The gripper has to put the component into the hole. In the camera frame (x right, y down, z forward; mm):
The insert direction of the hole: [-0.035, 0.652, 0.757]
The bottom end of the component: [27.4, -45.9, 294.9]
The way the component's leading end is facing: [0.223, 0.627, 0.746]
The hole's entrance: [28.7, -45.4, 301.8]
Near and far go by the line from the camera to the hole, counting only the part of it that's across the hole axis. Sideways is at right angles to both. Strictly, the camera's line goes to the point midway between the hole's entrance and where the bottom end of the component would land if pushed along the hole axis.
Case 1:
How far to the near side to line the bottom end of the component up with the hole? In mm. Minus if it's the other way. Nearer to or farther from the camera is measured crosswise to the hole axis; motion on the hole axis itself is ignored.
-4
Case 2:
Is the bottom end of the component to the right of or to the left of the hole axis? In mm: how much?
Left, 1 mm
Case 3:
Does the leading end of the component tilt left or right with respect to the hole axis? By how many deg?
Right, 15°
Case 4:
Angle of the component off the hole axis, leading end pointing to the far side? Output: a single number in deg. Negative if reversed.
3
